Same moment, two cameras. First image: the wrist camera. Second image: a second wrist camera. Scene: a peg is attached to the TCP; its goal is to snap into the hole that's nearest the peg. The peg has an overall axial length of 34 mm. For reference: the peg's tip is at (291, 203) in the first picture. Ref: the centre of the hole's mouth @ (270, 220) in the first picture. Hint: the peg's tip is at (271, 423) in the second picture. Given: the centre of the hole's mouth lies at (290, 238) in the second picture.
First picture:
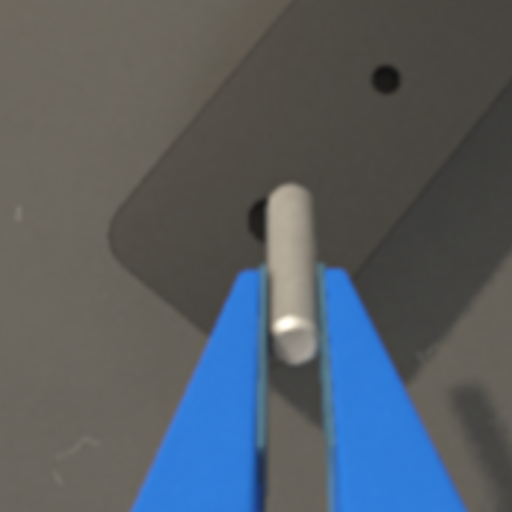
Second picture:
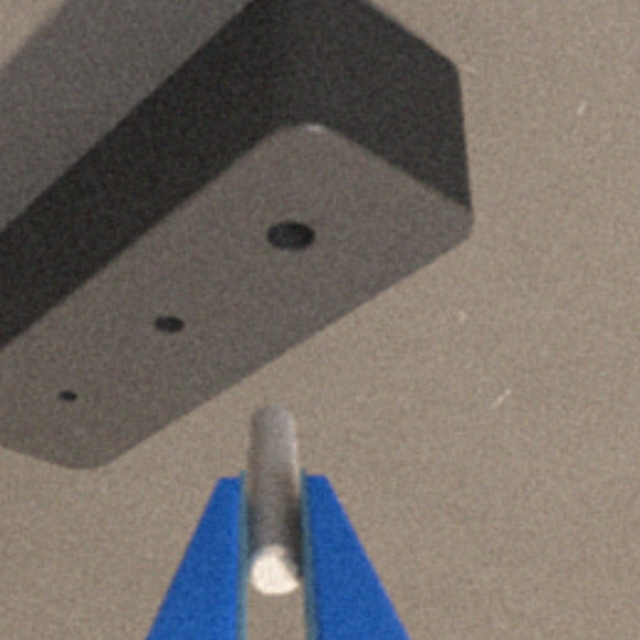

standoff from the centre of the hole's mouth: 30.1 mm
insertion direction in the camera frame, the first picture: [-0.02, 0.12, 0.99]
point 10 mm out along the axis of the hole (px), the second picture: (290, 296)
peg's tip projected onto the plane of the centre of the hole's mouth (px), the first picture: (287, 220)
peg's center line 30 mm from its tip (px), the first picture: (293, 324)
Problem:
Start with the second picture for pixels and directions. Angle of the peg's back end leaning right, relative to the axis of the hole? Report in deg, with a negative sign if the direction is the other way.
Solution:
0.9
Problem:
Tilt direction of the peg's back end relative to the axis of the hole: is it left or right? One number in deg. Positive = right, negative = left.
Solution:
0.9
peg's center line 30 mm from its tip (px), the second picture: (274, 552)
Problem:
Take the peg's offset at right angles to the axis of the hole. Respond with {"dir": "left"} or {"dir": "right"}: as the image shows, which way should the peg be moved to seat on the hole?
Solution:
{"dir": "right"}
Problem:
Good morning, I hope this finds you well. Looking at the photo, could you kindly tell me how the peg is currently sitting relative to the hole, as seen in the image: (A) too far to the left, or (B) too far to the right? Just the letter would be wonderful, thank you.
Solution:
A
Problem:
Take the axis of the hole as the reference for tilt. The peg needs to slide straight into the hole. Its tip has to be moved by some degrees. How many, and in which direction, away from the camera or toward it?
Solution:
33.0 degrees, toward the camera.
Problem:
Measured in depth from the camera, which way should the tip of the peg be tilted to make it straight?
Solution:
Toward the camera
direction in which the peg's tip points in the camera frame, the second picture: [-0.01, -0.44, 0.90]
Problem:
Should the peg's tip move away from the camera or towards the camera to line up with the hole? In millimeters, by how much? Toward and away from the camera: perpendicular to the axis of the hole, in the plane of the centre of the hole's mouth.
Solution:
away, 0.1 mm
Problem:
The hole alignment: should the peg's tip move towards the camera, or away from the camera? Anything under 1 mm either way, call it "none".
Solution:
none
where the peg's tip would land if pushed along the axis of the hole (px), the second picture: (272, 237)
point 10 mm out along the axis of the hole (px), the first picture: (271, 215)
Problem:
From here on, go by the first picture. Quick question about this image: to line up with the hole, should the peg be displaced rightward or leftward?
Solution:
It should be displaced leftward.
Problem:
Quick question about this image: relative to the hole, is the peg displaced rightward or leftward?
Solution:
It's displaced rightward.
